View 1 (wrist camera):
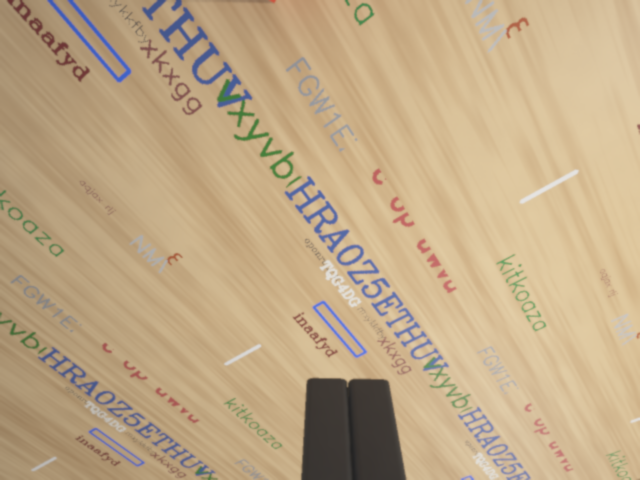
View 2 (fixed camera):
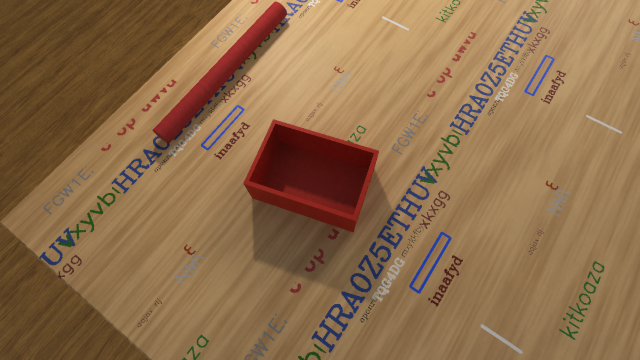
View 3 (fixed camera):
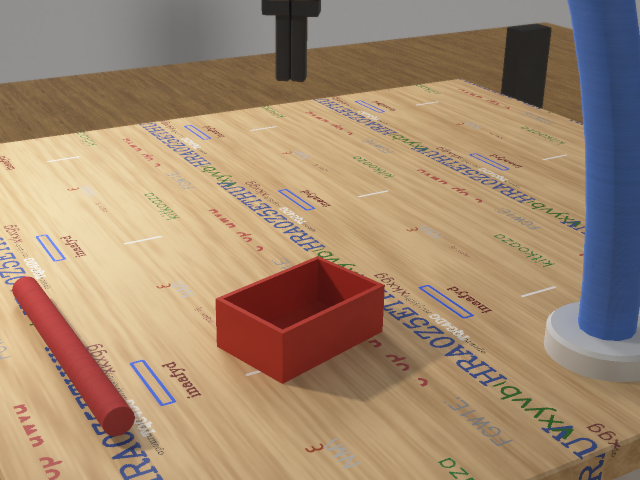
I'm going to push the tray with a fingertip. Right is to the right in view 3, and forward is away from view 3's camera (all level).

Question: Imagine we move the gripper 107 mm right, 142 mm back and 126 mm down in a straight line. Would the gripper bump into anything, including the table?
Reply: No.
